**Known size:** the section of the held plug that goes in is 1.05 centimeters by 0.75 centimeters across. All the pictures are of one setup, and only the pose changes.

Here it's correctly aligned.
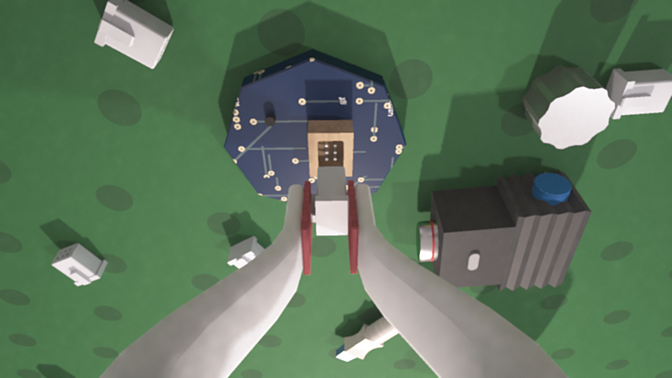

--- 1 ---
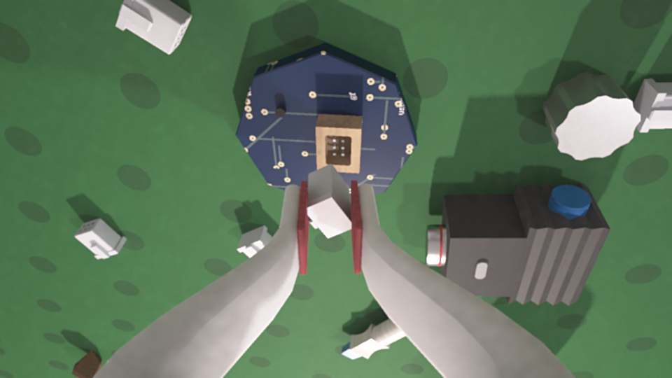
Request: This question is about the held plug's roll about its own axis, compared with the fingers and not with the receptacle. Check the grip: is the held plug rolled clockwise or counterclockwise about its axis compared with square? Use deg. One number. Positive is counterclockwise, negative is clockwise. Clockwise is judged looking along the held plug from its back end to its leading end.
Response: 29
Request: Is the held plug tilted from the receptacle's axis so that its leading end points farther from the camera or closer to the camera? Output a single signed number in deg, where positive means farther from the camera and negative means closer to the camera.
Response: 1
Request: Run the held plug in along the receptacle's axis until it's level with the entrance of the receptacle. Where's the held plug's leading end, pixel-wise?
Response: (333, 154)
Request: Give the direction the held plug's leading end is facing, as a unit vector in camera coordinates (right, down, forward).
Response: [-0.02, -0.66, 0.75]
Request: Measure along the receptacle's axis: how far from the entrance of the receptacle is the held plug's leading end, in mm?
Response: 12 mm
